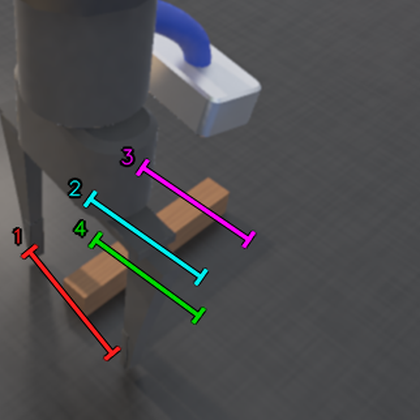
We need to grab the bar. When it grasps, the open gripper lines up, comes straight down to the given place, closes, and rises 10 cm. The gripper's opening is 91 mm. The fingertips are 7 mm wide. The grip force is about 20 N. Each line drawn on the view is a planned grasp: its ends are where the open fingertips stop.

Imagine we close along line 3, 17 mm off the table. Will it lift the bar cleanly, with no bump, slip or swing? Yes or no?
Yes
